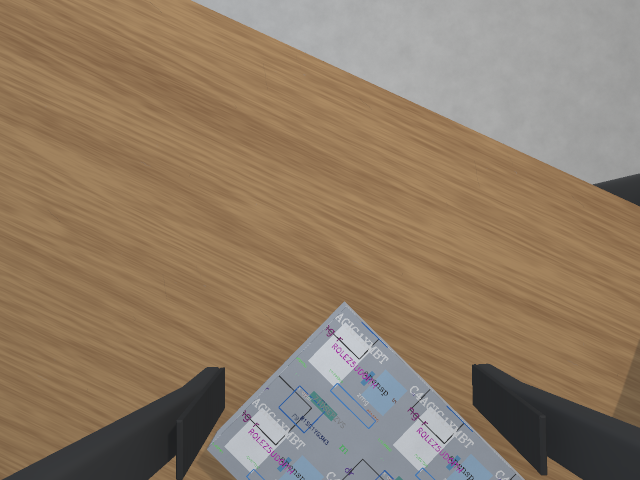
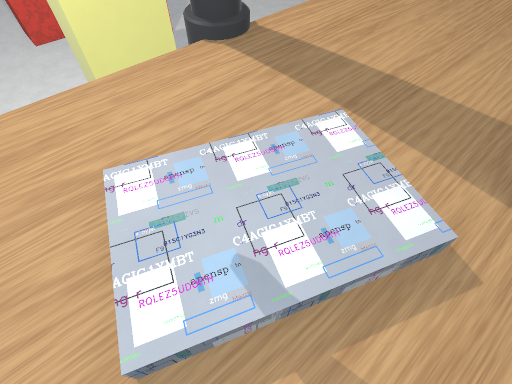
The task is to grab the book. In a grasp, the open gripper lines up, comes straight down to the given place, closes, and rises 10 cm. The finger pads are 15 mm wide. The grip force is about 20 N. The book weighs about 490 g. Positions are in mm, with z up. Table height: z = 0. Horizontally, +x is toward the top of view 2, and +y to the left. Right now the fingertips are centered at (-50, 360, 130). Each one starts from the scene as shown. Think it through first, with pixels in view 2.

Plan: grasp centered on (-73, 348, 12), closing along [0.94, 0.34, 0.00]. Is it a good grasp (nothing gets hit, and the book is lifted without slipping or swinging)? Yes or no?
Open fingertips: (116, 169) and (126, 277)
Their height above the table: 12 mm
Way in: a finger hits the book at (133, 269).
Answer: No

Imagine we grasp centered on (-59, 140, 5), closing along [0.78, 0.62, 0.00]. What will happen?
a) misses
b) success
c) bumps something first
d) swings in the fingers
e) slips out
Open fingertips: (362, 170) and (471, 251)
Their height above the table: 5 mm
Way in: a finger hits the book at (361, 159).
Answer: c
